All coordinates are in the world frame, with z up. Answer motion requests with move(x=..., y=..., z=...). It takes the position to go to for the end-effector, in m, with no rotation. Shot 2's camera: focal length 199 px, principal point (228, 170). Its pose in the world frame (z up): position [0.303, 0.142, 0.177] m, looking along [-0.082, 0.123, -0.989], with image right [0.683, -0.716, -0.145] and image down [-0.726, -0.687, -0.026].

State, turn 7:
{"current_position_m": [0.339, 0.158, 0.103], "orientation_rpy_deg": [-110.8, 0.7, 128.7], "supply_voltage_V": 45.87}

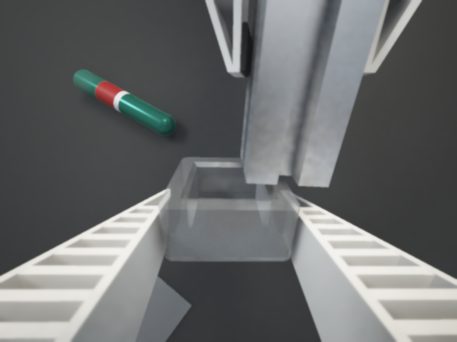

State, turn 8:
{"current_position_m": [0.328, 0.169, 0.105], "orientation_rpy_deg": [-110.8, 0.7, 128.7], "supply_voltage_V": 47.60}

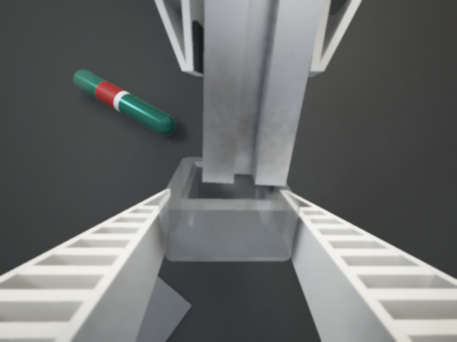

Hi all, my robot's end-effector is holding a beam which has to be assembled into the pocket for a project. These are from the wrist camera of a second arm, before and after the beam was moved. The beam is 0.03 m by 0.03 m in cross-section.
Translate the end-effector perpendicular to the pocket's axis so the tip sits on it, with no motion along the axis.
move(x=0.324, y=0.172, z=0.107)
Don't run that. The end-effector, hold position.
move(x=0.328, y=0.169, z=0.105)
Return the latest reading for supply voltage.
47.60 V
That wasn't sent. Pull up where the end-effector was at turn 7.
[0.339, 0.158, 0.103]
